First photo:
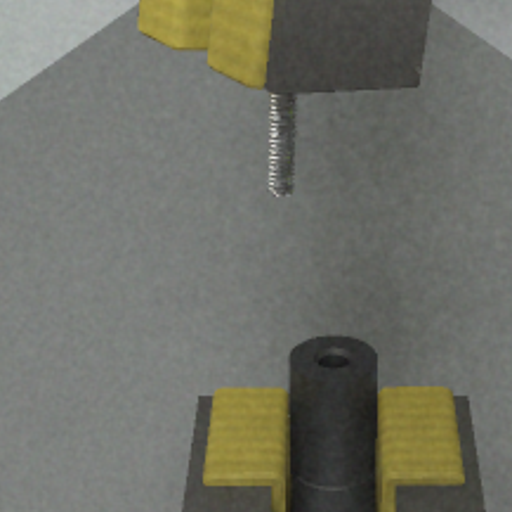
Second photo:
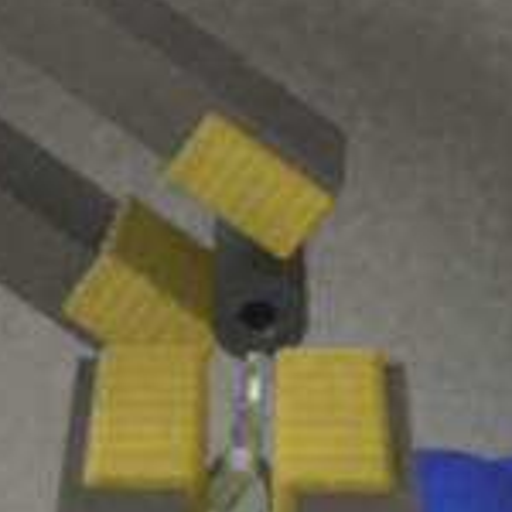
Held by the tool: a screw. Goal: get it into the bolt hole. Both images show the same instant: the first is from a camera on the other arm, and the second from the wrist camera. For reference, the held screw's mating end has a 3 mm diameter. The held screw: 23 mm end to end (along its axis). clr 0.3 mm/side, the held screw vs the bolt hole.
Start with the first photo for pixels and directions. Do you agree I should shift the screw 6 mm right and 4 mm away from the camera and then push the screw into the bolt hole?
No. Swing the screw's rear end 2° left and 4° away from the camera, pivoting on its tip. Then make that move, and push it straight in.
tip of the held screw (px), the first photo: (280, 191)
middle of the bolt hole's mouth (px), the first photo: (333, 357)
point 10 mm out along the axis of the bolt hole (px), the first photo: (333, 284)
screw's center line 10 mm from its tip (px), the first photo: (282, 109)
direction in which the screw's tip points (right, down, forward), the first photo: [-0.04, 0.89, 0.45]
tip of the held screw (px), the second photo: (259, 366)
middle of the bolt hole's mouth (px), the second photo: (259, 319)
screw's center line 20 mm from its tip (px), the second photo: (241, 478)
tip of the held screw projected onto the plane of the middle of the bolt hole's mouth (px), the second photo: (258, 258)
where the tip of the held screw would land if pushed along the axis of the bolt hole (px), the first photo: (284, 376)
